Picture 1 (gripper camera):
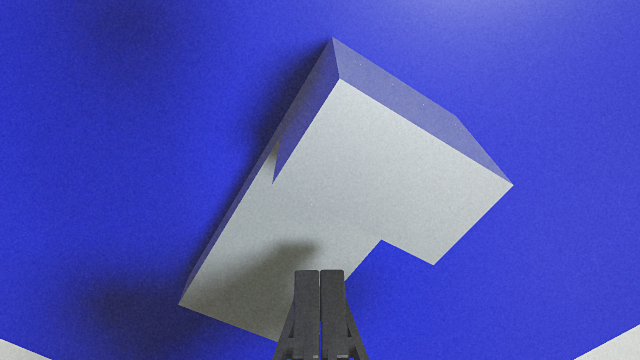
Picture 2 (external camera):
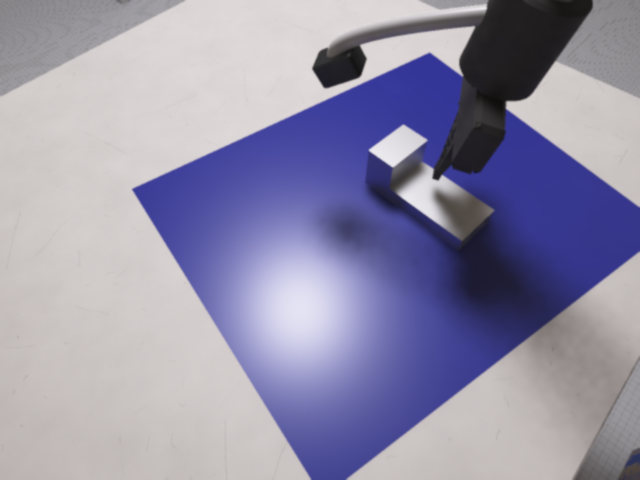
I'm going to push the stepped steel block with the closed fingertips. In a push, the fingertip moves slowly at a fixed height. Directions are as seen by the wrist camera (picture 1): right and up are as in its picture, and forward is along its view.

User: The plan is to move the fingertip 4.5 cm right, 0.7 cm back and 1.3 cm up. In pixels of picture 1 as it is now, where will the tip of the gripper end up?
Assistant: (456, 240)

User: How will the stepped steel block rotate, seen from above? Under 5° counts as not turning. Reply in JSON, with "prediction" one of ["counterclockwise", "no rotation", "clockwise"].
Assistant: {"prediction": "no rotation"}
